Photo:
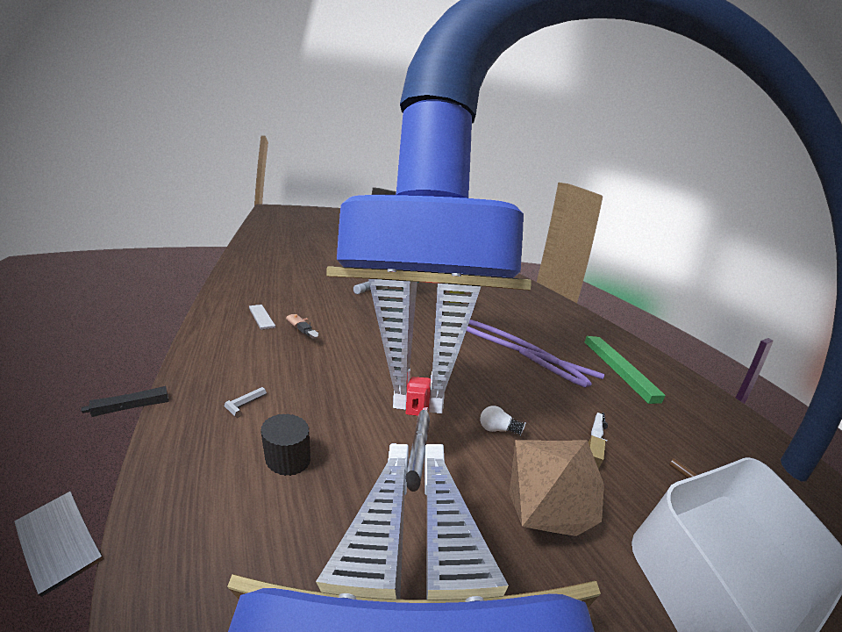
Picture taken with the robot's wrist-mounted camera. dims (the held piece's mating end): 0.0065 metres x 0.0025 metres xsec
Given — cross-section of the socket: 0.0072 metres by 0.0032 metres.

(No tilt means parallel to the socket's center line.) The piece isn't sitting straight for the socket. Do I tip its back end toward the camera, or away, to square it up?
Toward
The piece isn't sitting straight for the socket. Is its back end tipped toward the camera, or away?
Away
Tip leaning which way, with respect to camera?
Toward the camera.
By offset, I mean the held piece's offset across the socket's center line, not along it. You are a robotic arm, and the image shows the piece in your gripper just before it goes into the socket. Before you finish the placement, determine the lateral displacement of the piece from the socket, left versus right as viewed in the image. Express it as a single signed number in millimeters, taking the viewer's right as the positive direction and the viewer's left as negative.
+6 mm
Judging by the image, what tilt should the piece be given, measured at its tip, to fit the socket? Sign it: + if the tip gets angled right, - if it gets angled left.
4°
